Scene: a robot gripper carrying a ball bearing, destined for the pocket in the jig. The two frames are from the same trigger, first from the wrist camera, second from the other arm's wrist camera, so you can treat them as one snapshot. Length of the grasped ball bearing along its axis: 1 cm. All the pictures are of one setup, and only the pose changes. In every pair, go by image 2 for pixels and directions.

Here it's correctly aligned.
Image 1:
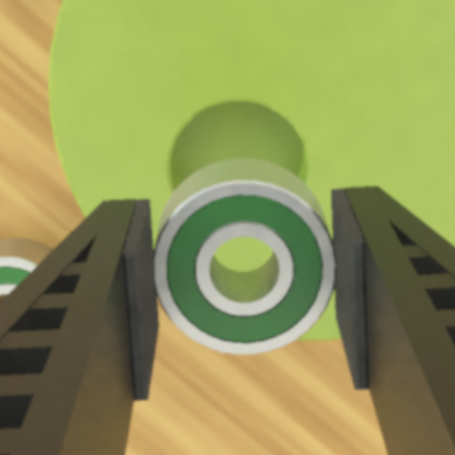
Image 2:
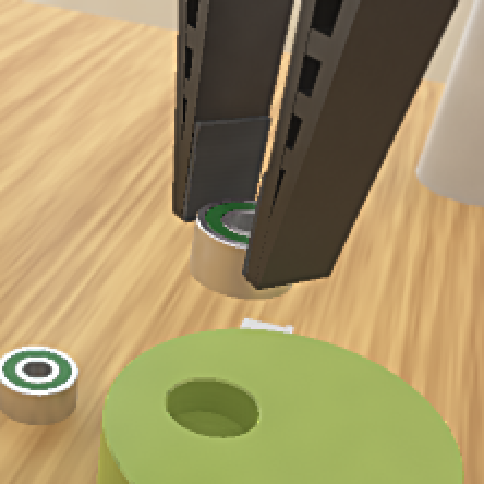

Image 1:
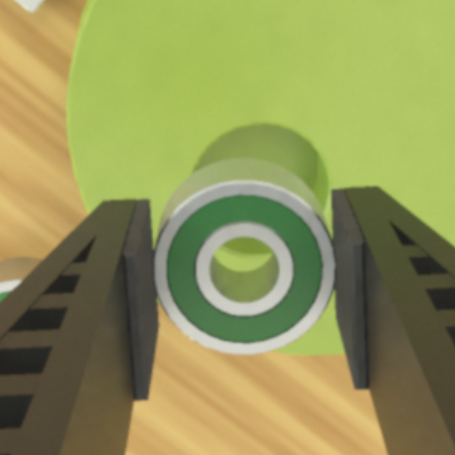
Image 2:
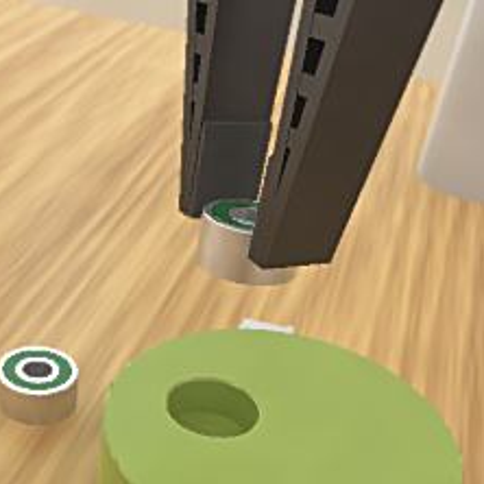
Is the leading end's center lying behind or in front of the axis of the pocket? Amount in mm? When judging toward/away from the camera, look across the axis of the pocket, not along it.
behind, 8.4 mm
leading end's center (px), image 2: (245, 265)
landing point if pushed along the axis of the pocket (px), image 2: (219, 386)

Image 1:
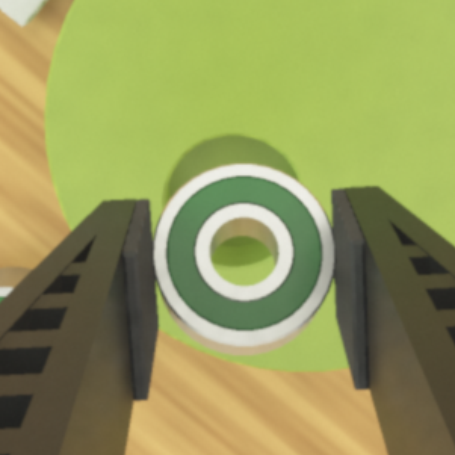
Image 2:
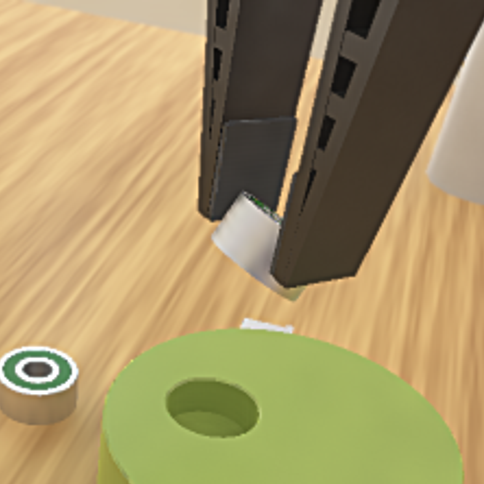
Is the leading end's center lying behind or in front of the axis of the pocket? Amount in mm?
behind, 0.7 mm
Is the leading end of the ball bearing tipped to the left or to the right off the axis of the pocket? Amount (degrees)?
left, 25.4 degrees
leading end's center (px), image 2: (253, 268)
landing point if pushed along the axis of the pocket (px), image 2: (223, 406)

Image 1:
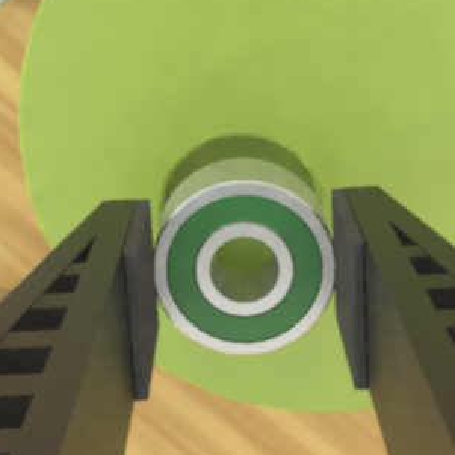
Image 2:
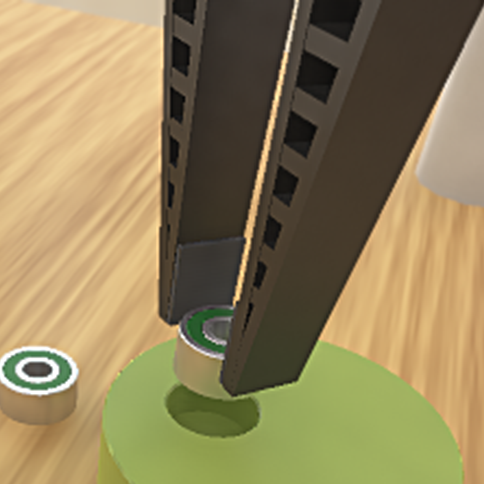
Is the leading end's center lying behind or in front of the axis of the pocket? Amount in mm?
in front, 0.1 mm
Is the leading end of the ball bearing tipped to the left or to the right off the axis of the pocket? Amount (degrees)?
right, 0.1 degrees
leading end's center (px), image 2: (220, 370)
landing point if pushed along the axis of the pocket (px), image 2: (212, 406)
